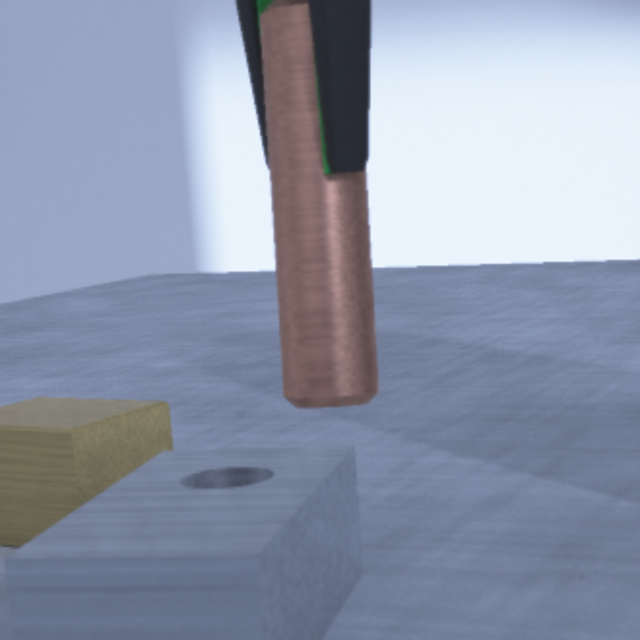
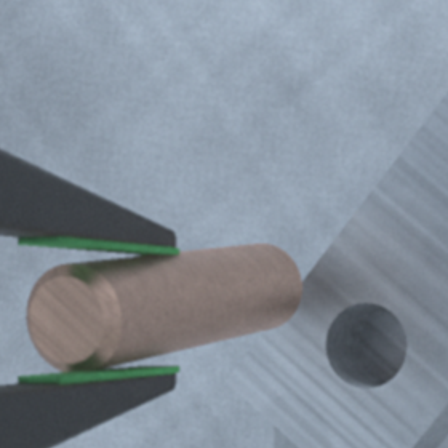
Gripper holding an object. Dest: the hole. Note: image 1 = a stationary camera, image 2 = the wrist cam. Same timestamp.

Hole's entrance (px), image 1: (226,477)
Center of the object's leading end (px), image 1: (332,404)
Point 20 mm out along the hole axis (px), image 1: (214,335)
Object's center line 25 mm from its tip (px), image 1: (321,219)
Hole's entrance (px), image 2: (366,345)
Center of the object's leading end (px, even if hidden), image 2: (266,285)
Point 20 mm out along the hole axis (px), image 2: (321,348)
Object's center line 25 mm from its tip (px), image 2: (185,299)
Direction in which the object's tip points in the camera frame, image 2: [0.34, -0.09, 0.94]
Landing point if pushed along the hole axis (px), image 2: (290,286)
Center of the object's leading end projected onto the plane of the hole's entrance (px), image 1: (337,473)

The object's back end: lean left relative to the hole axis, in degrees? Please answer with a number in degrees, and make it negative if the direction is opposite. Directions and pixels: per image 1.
-1.0

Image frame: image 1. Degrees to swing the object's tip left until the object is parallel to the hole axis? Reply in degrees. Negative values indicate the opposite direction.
-1.0

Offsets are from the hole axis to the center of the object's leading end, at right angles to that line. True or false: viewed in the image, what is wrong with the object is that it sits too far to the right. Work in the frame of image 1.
True

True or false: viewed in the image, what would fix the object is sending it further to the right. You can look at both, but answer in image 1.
False

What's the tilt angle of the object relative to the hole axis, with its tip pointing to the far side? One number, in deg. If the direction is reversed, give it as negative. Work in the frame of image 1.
-6.1

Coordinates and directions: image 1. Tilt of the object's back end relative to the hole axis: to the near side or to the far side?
Far side

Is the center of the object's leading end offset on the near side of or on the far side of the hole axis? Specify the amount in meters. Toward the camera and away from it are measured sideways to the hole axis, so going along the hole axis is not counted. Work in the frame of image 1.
Near side, 0.0030 m

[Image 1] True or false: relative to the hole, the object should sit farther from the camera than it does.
True

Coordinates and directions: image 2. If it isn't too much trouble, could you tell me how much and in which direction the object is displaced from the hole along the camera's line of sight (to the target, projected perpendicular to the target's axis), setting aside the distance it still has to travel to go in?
12.5 mm away from the camera

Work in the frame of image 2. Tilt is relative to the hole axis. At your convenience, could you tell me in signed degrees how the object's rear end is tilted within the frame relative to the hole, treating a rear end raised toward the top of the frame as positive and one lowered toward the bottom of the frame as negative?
-5.1°

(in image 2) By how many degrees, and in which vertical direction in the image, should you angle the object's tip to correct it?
5.1° down
